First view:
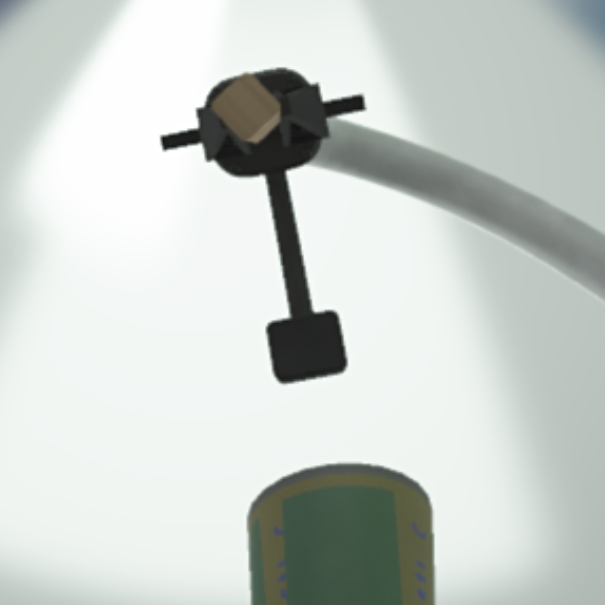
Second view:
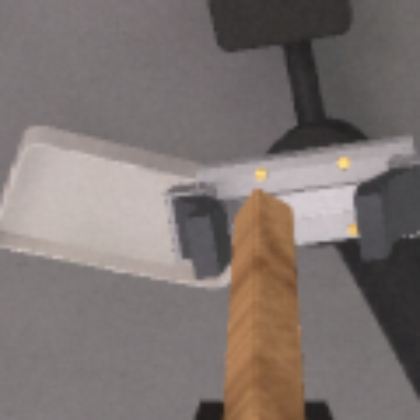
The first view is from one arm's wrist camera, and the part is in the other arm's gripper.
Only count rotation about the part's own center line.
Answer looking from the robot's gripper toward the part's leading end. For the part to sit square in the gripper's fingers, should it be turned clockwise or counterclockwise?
Counterclockwise
